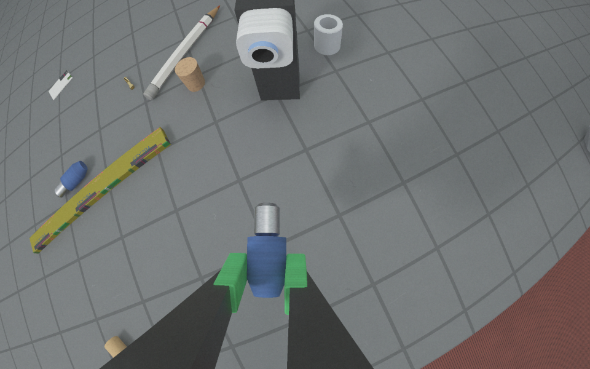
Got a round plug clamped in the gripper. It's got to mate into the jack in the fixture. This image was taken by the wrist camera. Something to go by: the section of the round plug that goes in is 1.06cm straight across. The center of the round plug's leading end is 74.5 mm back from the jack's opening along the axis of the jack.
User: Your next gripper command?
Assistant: Move the round plug 4.6 mm to the left and 3.3 mm nearer to the camera. Then slide it straight in.
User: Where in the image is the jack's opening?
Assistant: (262, 55)
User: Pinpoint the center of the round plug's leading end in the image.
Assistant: (267, 204)
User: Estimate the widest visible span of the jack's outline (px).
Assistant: 22
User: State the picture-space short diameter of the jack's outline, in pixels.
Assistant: 14
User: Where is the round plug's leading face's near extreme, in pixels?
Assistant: (267, 202)
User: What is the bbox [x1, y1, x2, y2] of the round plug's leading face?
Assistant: [258, 202, 276, 206]
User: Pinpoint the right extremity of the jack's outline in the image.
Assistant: (274, 56)
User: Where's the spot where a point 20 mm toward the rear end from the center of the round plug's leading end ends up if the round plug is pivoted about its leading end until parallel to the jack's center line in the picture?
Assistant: (266, 252)
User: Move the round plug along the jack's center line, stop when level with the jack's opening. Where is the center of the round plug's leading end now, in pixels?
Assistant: (271, 60)
